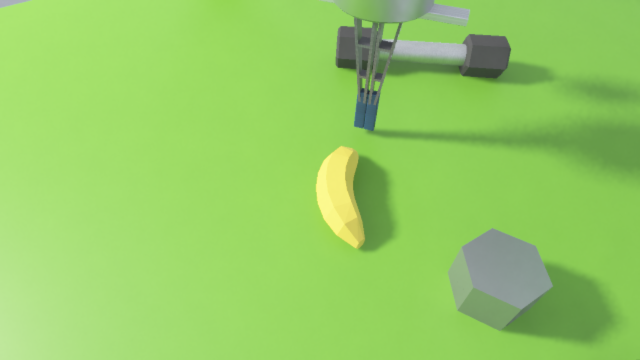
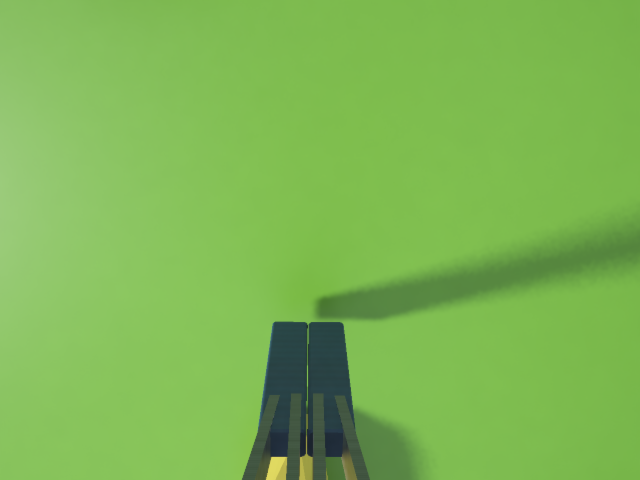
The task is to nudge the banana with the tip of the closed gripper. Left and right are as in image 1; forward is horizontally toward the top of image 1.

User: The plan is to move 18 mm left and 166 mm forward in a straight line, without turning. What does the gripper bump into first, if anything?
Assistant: The dumbbell
